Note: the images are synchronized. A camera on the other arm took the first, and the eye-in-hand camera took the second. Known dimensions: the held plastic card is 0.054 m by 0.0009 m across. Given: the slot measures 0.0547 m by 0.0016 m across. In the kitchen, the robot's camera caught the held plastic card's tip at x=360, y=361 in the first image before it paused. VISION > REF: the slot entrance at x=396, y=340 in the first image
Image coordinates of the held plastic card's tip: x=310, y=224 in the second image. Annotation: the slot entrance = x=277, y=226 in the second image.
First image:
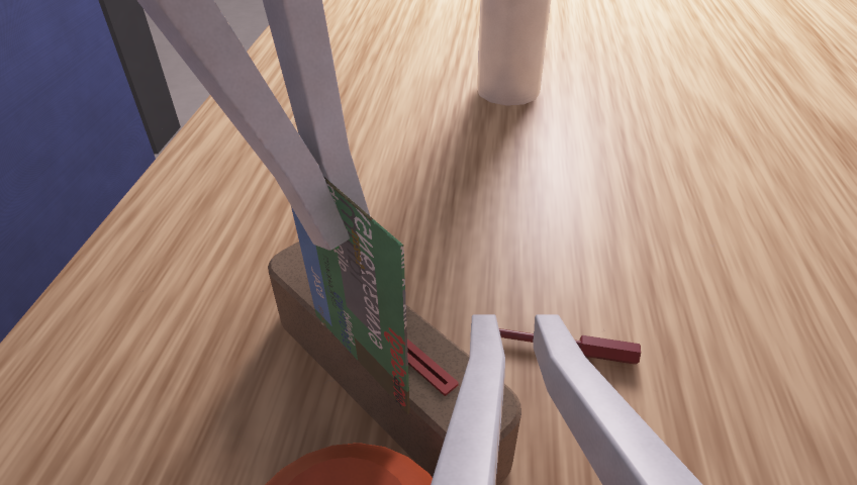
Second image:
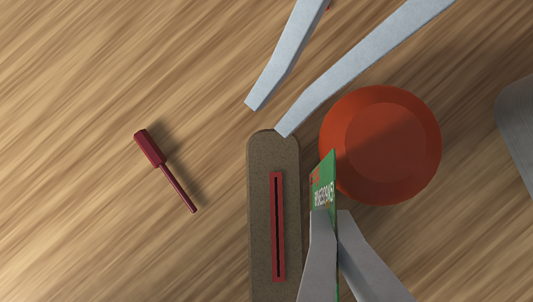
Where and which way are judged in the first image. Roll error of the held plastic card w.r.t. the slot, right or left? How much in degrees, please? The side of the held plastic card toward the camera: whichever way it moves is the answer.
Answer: left, 1°

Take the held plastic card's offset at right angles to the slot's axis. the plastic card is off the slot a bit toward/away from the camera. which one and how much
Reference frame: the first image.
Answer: toward, 11.8 mm

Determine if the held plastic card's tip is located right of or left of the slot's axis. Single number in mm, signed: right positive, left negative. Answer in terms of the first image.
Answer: -14.2

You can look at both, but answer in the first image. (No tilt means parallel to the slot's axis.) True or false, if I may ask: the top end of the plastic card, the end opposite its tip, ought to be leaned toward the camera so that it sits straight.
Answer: False
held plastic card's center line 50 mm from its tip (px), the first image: x=347, y=274
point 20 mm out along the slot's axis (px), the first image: x=394, y=304
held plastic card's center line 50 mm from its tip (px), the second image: x=322, y=225
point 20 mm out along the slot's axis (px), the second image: x=275, y=230
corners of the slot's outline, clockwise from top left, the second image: x=274, y=178, x=277, y=178, x=279, y=275, x=277, y=275
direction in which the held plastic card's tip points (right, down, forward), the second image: [0.00, 0.16, 0.99]
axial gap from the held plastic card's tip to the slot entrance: 4.7 mm
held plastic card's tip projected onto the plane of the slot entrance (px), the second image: x=310, y=223
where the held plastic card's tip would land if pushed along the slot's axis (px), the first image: x=361, y=369
